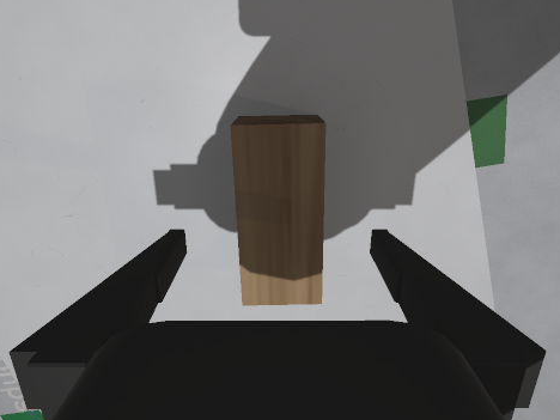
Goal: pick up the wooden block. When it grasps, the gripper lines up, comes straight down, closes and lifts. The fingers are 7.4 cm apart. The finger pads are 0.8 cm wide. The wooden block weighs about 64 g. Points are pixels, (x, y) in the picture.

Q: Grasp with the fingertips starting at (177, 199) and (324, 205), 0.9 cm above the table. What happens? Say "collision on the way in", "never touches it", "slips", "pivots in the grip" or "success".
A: success
